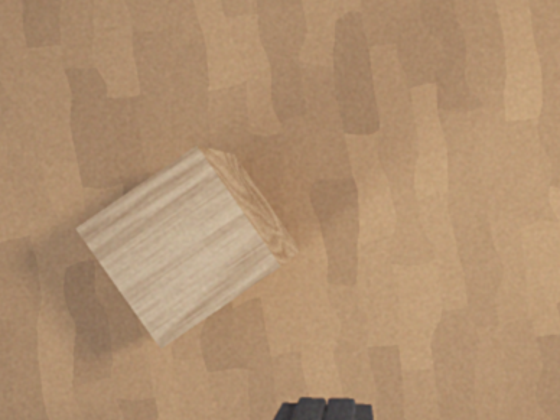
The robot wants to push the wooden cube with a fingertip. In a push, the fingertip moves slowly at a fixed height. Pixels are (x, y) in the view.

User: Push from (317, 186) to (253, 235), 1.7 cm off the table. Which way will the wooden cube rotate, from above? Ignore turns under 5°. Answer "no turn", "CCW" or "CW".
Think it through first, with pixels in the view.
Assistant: In the view, it goes mostly left.
The center of mass is at (201, 240). Projected to the push's height, it's at (208, 238).
The push's line passes below the center of mass.
Pushing left, below the center of mass, turns it clockwise.
Answer: CW
